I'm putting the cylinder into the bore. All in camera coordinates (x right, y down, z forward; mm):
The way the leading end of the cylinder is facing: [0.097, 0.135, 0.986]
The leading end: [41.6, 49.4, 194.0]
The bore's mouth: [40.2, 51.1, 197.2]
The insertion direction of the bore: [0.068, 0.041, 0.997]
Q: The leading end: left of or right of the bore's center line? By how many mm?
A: Right, 1.7 mm

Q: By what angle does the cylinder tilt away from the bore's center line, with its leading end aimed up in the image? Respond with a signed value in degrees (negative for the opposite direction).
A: -5

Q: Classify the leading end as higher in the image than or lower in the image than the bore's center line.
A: Higher

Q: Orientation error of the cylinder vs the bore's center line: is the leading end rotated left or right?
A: Right
